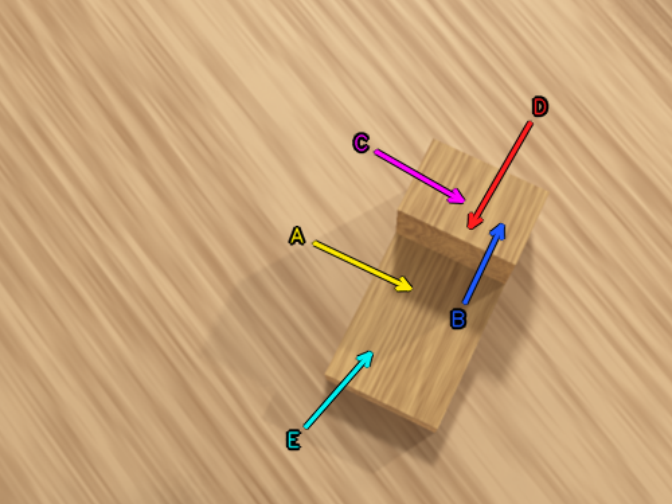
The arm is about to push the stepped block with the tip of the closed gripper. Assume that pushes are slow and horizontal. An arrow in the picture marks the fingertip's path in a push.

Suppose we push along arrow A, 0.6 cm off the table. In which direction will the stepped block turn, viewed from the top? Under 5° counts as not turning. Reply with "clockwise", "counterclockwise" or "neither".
counterclockwise
